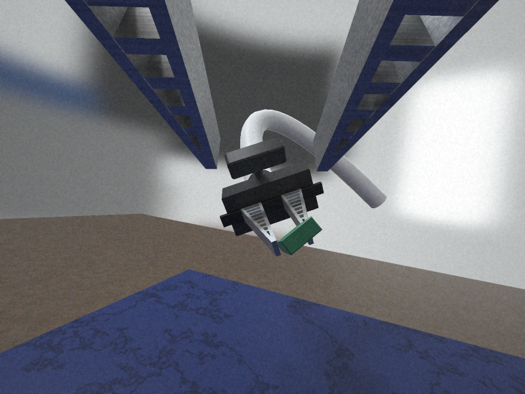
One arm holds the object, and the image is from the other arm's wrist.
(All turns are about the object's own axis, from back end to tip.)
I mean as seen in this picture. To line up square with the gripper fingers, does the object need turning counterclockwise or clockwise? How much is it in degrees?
clockwise, 19°
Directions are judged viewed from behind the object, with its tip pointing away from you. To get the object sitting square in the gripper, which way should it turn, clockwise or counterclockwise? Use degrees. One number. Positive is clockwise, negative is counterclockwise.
-19
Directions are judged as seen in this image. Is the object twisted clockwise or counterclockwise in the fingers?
counterclockwise
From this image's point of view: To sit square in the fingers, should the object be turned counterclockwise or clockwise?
clockwise
